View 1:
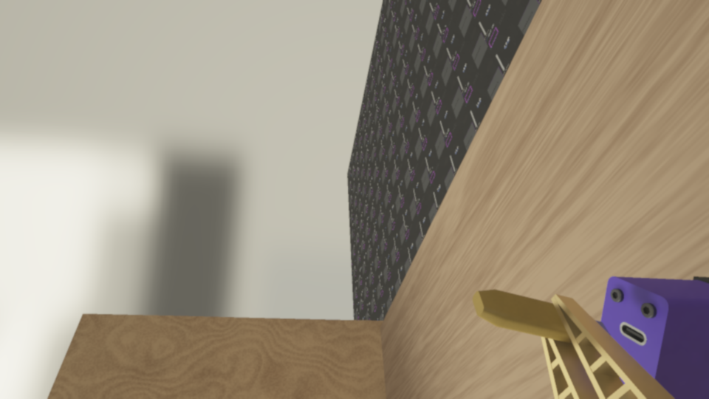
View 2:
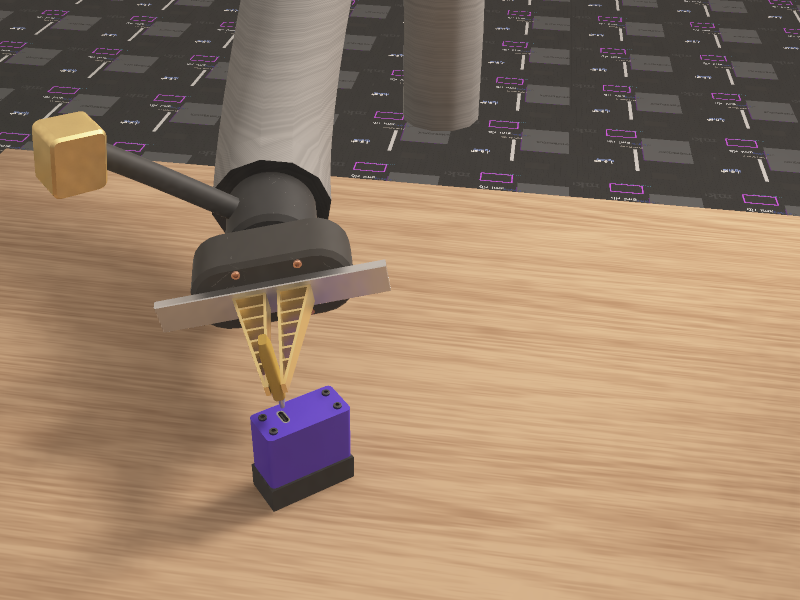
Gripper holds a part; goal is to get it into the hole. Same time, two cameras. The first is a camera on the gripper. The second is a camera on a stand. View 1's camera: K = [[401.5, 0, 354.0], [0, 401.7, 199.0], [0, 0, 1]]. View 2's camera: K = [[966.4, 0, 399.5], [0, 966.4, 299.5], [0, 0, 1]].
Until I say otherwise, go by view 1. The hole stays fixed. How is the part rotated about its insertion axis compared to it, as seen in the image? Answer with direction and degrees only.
clockwise 27 degrees
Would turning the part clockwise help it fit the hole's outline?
No.
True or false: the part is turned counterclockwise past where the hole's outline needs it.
False
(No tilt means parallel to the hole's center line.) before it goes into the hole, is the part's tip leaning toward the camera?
no
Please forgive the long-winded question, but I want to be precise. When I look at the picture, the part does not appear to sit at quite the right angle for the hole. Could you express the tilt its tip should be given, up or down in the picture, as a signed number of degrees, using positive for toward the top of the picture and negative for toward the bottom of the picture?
+10°
